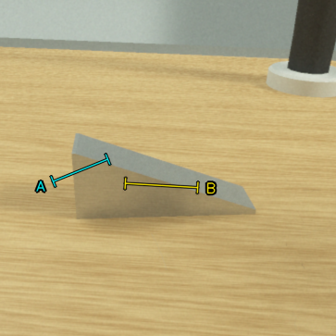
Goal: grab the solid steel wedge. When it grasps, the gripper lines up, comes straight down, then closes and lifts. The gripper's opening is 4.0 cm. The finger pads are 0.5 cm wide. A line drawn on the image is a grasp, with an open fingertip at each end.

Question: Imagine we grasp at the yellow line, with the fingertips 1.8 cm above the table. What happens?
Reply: A finger hits the solid steel wedge on the way in.
